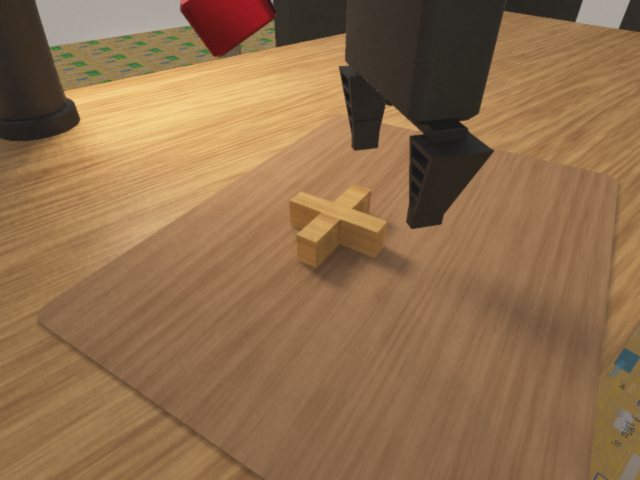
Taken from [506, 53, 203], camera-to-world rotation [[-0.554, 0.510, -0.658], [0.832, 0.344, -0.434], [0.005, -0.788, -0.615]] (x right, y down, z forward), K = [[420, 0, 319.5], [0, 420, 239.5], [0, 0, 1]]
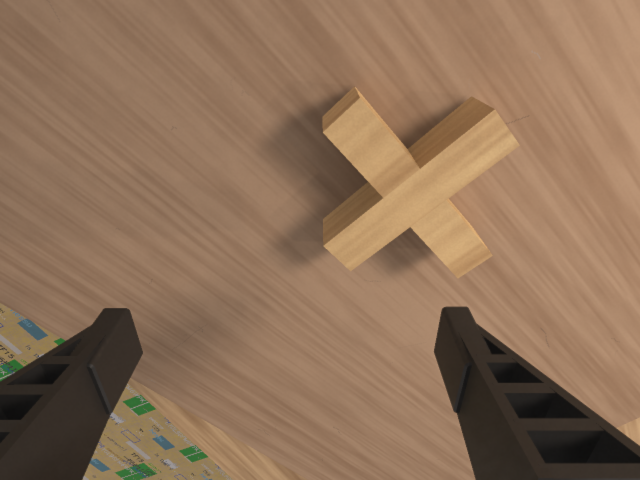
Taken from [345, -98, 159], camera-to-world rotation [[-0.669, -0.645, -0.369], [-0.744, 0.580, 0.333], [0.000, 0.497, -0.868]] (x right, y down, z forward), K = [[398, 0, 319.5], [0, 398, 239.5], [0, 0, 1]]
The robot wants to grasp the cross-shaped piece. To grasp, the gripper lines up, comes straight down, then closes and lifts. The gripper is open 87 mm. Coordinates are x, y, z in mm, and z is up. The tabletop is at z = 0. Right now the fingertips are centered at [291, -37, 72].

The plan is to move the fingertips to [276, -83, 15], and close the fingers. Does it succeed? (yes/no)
yes
